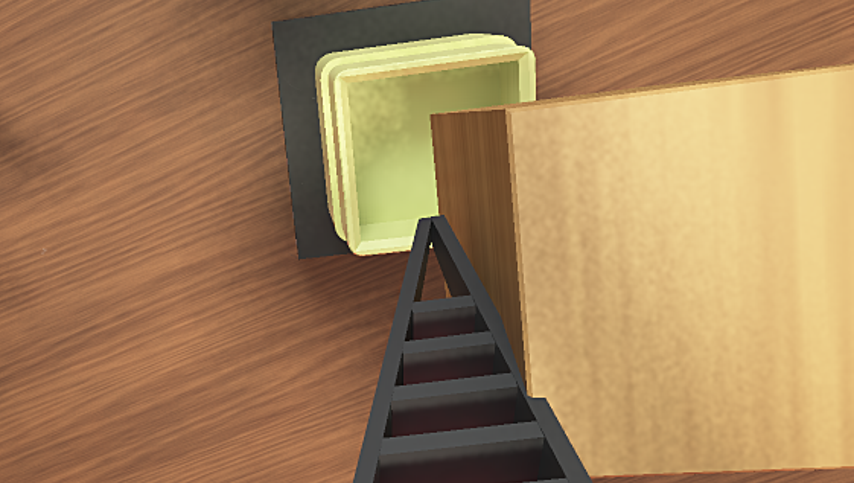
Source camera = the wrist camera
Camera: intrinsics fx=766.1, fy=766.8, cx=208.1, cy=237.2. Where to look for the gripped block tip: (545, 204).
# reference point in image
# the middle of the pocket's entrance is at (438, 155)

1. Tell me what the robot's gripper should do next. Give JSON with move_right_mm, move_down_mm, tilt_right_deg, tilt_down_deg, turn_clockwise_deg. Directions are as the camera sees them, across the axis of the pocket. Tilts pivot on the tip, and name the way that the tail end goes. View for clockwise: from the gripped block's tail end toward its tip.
{"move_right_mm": -5.2, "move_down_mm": 2.9, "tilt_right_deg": 6, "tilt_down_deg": 8, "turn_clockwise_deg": 0}

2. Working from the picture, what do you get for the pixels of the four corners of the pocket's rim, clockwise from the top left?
(347, 83), (521, 60), (525, 225), (361, 243)

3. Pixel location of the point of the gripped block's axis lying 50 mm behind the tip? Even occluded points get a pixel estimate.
(647, 247)

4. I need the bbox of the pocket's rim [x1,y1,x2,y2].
[347, 60, 525, 243]

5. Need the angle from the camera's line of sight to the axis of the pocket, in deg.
16°

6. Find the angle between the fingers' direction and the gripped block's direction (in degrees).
30°

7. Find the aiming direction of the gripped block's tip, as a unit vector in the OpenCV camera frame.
[0.18, -0.15, 0.97]

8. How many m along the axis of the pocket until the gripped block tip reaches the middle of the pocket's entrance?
0.0651 m

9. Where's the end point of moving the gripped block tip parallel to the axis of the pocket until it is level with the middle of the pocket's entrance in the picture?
(458, 145)

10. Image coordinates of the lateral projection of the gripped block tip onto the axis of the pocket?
(514, 218)

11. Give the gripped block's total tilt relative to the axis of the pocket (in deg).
10°
